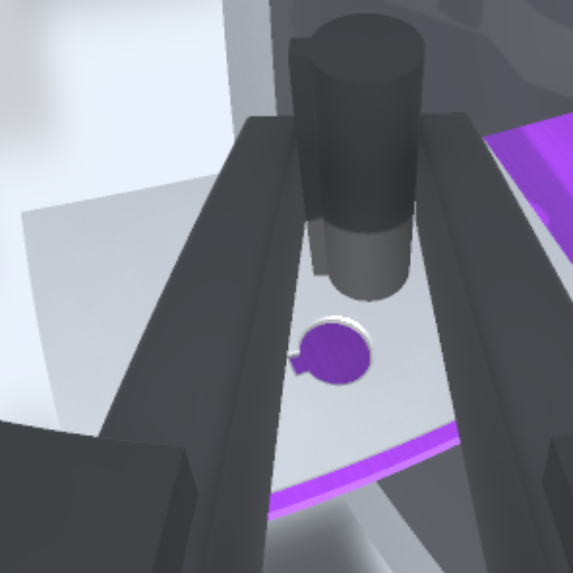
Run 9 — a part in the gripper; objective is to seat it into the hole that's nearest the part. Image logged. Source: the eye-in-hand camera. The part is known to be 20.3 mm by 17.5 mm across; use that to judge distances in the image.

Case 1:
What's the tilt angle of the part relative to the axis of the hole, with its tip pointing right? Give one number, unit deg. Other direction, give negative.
11
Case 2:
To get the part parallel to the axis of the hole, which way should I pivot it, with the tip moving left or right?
Left
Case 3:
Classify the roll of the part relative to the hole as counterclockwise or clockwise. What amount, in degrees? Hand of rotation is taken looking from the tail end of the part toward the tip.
24° clockwise
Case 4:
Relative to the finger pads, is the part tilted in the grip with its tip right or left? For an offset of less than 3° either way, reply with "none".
none
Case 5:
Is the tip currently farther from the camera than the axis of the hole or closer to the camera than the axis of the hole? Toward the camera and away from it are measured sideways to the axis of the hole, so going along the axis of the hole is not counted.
Farther
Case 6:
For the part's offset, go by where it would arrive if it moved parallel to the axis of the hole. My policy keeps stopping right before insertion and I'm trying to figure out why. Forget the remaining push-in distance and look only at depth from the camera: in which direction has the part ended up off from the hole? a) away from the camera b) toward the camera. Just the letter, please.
a
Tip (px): [368, 266]
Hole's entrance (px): [336, 350]
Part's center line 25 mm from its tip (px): [367, 191]
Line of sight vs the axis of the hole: 24°
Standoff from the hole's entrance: 35.8 mm
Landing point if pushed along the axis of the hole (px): [343, 333]
